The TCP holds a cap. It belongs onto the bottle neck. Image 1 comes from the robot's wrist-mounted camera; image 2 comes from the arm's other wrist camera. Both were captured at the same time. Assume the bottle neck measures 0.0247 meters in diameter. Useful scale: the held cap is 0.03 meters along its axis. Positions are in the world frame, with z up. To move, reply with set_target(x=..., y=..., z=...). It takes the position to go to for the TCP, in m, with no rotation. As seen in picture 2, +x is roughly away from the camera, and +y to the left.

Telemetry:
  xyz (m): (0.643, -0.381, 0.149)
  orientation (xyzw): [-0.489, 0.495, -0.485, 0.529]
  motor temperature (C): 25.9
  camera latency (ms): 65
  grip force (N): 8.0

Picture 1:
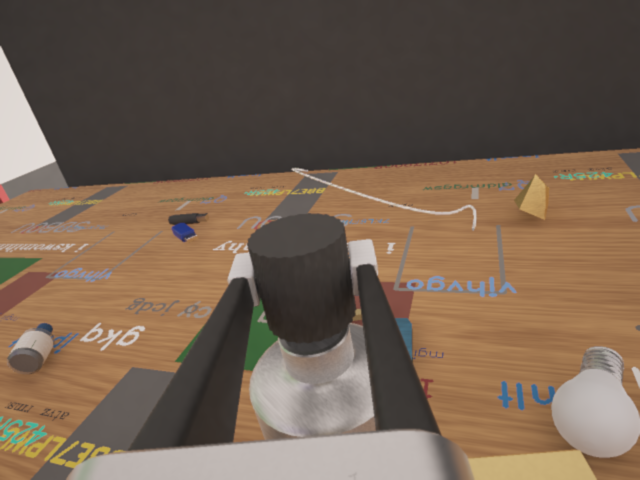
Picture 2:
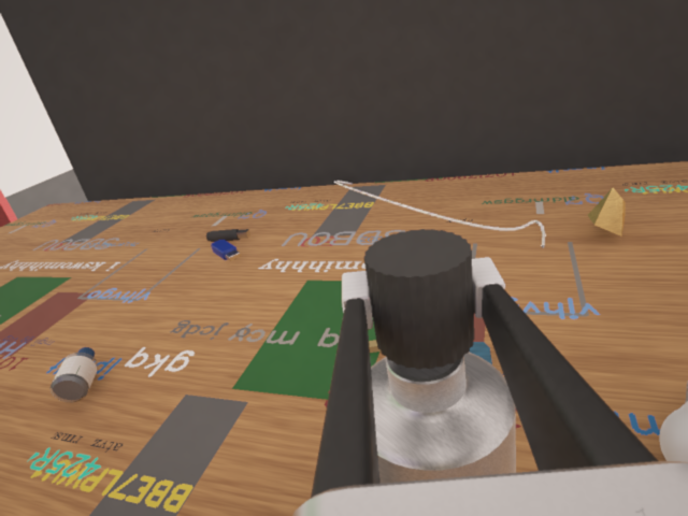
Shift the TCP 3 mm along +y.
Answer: set_target(x=0.643, y=-0.378, z=0.149)
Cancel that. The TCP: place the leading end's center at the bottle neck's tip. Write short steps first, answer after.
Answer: Now at (0.643, -0.381, 0.149)
Move by (0.000, 0.001, -0.007)
x: 0.643 + 0.000 = 0.643
y: -0.381 + 0.001 = -0.380
z: 0.149 - 0.007 = 0.142
So: set_target(x=0.643, y=-0.380, z=0.142)
